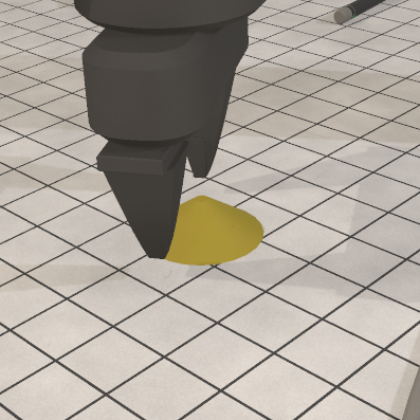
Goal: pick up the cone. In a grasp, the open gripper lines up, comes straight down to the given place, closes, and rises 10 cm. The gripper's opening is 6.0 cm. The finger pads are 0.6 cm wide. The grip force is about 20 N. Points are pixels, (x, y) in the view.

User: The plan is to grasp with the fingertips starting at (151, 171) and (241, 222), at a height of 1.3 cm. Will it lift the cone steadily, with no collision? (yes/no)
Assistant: no
